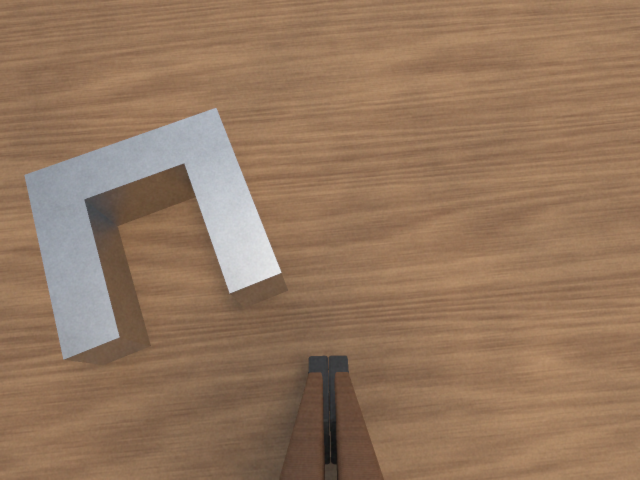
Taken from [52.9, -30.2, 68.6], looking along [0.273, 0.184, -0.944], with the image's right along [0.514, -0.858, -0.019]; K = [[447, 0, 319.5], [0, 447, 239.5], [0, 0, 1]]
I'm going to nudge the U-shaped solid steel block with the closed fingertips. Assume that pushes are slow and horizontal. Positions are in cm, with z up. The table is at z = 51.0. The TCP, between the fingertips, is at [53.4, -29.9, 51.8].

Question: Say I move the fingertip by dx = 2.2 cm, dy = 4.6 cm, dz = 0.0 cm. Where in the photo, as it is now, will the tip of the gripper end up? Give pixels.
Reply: [256, 262]

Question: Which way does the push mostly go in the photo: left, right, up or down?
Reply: up

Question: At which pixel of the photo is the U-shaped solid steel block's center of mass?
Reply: [156, 222]

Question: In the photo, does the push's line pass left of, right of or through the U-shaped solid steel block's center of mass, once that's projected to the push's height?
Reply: Right of it

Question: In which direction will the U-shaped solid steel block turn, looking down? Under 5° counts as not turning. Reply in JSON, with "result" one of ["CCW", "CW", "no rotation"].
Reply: {"result": "CCW"}

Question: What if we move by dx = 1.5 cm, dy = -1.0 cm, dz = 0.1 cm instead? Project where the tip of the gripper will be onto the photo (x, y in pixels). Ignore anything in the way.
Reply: [373, 352]

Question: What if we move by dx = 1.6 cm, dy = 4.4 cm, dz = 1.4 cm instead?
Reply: [245, 268]
